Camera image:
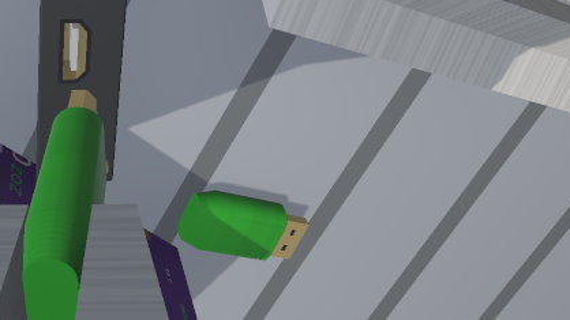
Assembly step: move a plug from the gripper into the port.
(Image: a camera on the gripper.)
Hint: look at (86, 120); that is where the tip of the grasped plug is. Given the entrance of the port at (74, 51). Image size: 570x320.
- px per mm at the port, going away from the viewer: 3.8
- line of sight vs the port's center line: 30°
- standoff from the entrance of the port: 23.4 mm
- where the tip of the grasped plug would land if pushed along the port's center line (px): (78, 58)
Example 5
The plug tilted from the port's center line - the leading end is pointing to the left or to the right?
right
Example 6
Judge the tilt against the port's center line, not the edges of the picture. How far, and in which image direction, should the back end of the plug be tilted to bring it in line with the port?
11° to the right
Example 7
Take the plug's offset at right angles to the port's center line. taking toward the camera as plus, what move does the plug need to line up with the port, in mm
+1.9 mm
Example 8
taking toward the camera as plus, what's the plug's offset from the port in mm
-1.9 mm
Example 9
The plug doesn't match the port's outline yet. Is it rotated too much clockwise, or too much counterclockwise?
It's rotated too much counterclockwise.
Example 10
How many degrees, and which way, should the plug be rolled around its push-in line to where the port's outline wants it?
6° clockwise.
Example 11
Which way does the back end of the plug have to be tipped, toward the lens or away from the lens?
Away from the lens
